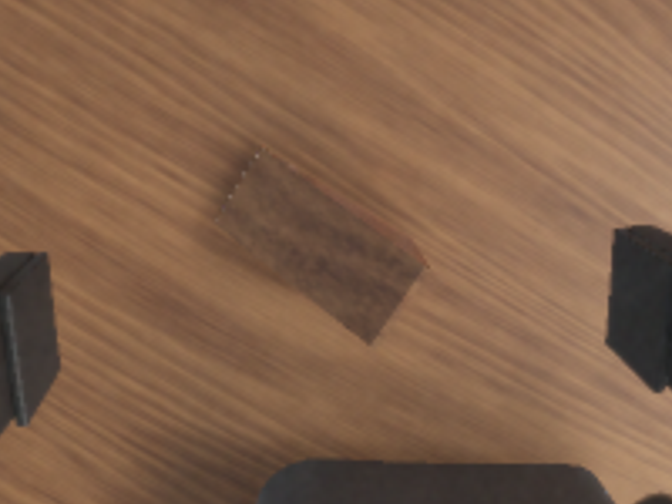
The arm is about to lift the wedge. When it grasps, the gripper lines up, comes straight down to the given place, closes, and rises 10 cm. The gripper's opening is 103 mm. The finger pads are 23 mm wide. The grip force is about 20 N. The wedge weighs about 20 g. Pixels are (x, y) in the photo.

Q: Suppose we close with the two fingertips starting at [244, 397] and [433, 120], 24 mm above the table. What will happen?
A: It's held firmly, and lifts cleanly.
